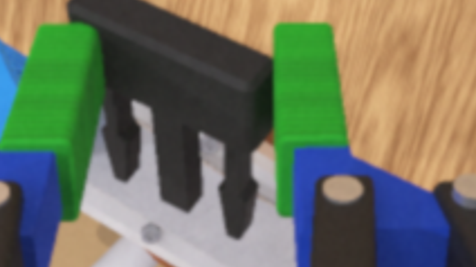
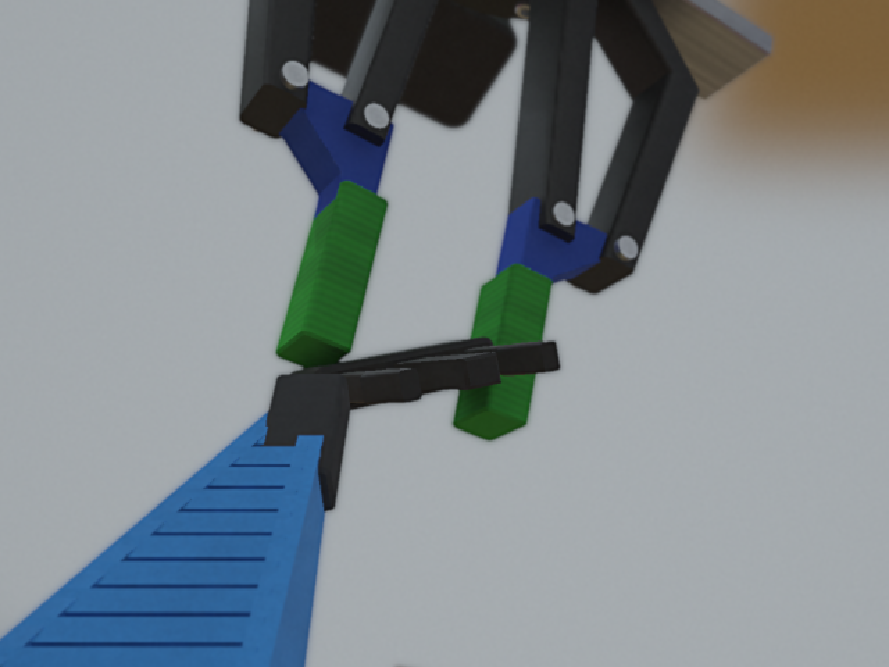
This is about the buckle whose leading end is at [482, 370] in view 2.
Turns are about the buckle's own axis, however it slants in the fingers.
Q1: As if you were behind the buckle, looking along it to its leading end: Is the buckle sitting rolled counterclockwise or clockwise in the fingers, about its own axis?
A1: clockwise
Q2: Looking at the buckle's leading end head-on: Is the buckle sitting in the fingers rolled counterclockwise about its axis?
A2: yes
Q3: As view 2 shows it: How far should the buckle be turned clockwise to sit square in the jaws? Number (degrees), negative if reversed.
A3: 32
